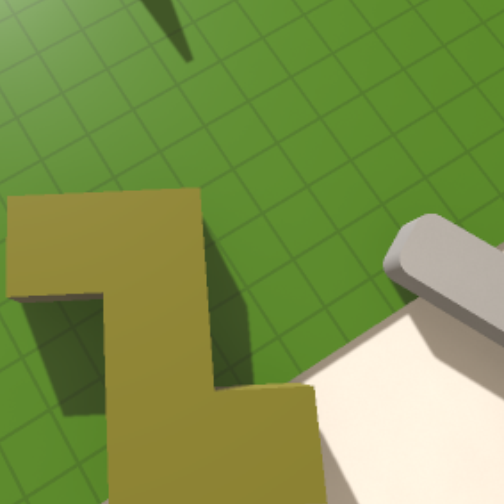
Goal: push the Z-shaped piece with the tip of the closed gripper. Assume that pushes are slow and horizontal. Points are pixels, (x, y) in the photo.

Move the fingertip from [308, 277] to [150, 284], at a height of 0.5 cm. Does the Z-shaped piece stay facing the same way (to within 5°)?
No
